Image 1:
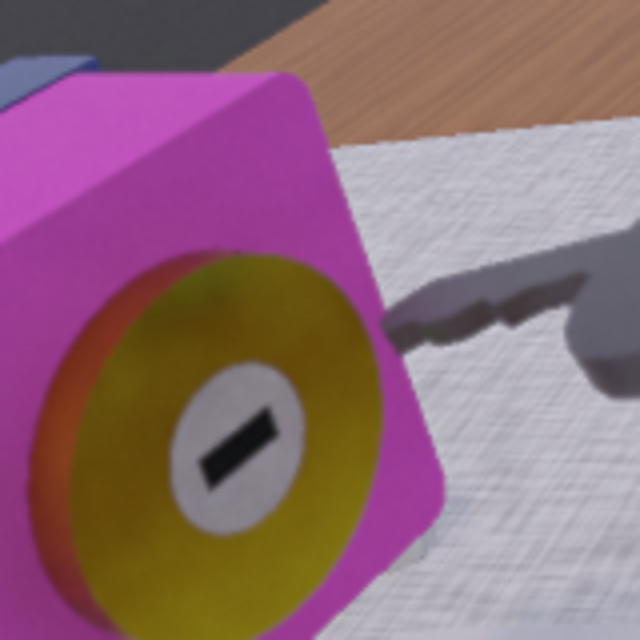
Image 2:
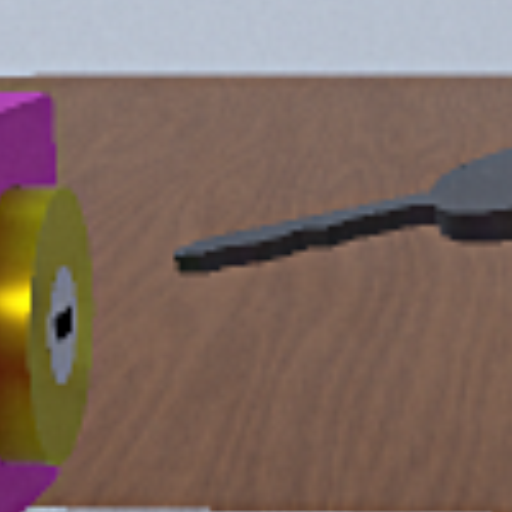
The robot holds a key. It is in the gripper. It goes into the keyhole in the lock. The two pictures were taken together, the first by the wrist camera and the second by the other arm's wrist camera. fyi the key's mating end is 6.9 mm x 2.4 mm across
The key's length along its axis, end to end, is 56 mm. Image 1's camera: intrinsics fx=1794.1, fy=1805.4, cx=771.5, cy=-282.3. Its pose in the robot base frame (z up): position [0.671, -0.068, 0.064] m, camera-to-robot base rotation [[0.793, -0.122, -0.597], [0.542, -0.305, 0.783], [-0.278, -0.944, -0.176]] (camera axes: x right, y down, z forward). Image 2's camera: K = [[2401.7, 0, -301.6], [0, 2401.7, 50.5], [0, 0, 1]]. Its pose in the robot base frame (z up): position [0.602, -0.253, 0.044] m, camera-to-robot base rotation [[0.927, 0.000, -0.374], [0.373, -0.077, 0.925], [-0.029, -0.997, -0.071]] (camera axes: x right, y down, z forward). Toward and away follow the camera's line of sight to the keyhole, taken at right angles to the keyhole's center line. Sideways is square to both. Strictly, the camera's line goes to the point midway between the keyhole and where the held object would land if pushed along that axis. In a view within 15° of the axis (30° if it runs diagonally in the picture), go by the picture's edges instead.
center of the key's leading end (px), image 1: [392, 324]
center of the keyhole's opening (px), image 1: [239, 447]
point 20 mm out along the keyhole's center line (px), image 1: [401, 479]
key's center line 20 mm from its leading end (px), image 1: [548, 286]
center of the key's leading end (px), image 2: [177, 262]
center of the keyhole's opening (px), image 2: [62, 325]
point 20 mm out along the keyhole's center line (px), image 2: [245, 333]
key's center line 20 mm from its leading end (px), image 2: [355, 225]
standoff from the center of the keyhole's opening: 1.08 cm
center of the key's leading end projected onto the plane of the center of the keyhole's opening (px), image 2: [82, 259]
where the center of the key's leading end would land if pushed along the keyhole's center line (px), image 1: [309, 314]
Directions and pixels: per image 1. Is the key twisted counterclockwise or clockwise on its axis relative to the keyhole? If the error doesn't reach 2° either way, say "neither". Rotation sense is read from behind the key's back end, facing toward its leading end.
counterclockwise
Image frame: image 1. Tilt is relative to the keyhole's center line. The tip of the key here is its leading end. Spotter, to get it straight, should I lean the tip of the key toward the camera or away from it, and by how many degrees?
Toward the camera, 8°
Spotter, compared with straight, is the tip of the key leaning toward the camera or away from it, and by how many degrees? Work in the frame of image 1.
Away from the camera, 8°
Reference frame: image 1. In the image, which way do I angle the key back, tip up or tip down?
Tip up
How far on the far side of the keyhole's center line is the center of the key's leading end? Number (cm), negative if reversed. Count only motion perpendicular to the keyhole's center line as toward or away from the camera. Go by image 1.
+0.41
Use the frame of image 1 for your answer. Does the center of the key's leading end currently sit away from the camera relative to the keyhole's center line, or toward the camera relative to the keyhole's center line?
away
